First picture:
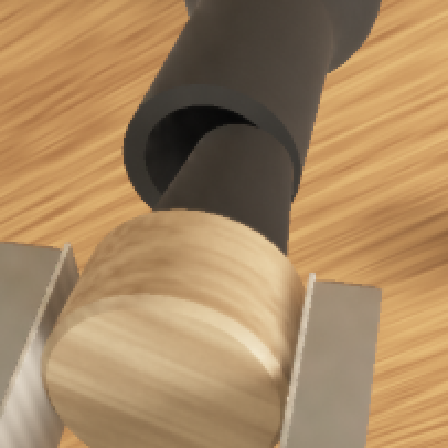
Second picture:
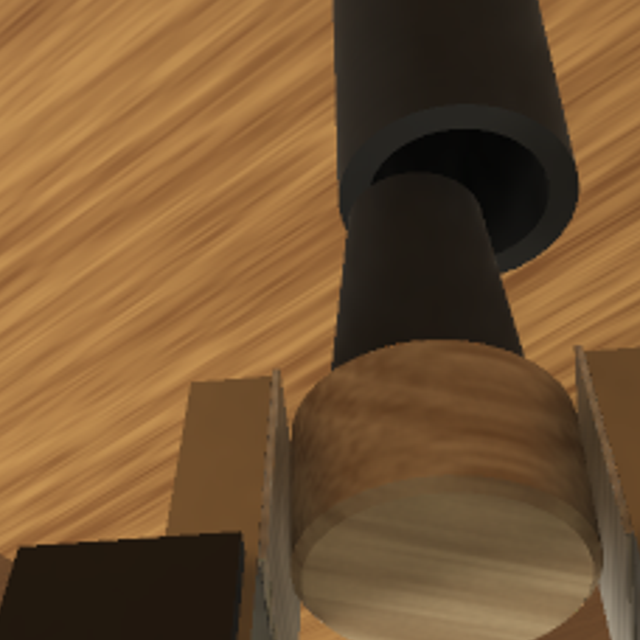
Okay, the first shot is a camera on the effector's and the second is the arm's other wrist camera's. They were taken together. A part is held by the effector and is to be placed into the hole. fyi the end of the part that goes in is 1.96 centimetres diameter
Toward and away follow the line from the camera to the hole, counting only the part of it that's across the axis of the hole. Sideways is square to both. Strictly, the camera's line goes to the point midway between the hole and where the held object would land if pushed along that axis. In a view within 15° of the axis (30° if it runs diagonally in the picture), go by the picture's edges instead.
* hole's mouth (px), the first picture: (211, 164)
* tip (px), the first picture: (242, 168)
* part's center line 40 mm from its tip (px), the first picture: (175, 362)
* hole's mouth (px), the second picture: (458, 198)
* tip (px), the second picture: (414, 222)
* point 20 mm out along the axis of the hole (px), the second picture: (474, 330)
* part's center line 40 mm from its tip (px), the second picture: (441, 527)
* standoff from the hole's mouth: 2.0 mm
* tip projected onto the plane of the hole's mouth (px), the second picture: (413, 210)
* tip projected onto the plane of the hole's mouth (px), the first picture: (245, 161)
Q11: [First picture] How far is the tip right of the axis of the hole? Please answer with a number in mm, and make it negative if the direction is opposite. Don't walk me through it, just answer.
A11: 4.5
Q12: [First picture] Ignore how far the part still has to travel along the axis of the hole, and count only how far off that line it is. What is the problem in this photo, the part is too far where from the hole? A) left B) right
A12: B
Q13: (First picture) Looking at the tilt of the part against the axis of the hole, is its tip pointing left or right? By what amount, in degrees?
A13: 0 degrees
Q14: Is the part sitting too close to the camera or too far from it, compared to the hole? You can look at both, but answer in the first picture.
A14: Too close
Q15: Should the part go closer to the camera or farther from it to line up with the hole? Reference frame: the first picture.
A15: Farther
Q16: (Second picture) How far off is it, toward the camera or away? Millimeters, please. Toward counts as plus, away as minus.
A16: -1.2 mm
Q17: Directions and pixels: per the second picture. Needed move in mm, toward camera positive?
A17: 1.2 mm
